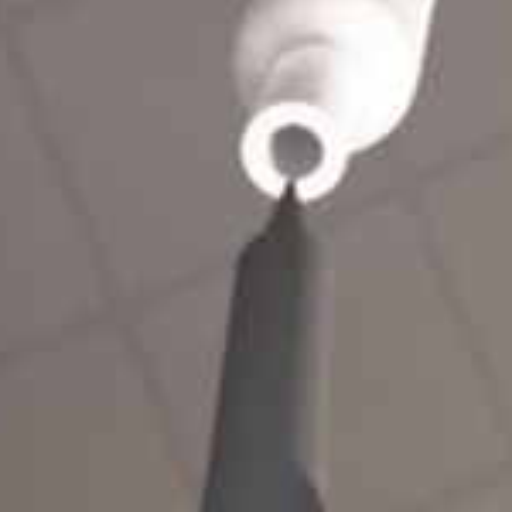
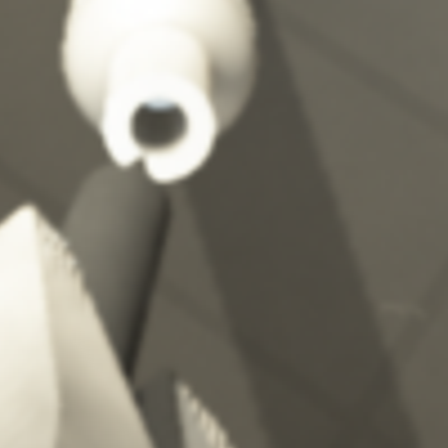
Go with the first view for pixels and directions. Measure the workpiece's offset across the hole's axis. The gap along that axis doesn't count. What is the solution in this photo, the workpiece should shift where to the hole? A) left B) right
A
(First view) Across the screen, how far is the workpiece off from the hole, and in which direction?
0.7 mm to the right
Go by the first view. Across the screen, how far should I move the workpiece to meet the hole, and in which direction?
0.7 mm to the left
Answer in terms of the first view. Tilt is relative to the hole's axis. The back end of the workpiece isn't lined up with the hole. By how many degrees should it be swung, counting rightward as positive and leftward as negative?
-5°
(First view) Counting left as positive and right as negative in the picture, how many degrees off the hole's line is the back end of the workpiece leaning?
-5°
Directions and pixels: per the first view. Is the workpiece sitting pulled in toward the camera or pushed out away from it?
Pulled in toward the camera, 1.5 mm.
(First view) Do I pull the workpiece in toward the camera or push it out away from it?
Push it out away from the camera, 1.5 mm.
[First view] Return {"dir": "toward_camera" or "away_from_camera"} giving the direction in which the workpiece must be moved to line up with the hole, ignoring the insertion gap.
{"dir": "away_from_camera"}
